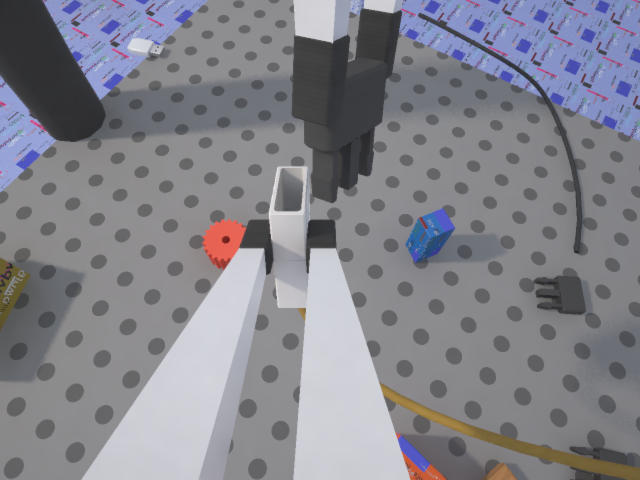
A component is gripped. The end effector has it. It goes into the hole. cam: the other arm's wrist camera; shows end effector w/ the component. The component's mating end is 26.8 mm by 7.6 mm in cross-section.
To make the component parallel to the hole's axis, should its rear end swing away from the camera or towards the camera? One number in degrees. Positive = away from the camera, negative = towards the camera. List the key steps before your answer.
If it were straight, the component would be seen about 60° from end-on
It's seen about 62° from end-on
Its rear end leans 62 - 60 = 2° away from the camera, so its leading end points towards the camera
So: -2
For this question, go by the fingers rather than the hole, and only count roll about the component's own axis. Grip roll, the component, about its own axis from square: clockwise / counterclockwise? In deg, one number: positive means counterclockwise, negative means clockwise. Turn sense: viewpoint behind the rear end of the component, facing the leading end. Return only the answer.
-9
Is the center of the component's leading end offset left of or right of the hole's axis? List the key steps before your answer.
Leading end at [343, 184], hole at [290, 187]
Gap along the axis ≈ 1.9 mm
Pushed straight in, it lands at [342, 189]
Its miss has a component of 52.7 px right
Scale that way ≈ 3.06 px/mm
Offset = 52.7 / 3.06 = 17.2 mm
So: right
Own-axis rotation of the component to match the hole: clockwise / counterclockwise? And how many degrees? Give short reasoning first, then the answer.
Across its leading end, its midline runs from [333, 181] to [353, 187]
Matched to the hole, that would run from [331, 184] to [354, 184]
So it's rolled about 34° clockwise
So: counterclockwise, 34°
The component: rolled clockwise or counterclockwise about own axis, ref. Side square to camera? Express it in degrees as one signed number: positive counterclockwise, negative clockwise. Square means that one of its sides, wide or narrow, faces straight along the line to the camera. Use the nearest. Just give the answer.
-31
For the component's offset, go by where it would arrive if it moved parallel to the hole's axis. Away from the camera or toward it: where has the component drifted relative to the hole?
Toward it
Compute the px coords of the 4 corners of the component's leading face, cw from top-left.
[311, 196], [352, 168], [371, 173], [332, 203]
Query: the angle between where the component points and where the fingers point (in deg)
4°
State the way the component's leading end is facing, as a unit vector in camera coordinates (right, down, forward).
[-0.02, 0.82, 0.57]
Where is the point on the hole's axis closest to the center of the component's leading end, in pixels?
[289, 182]
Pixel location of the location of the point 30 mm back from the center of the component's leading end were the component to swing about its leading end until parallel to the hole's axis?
[345, 91]
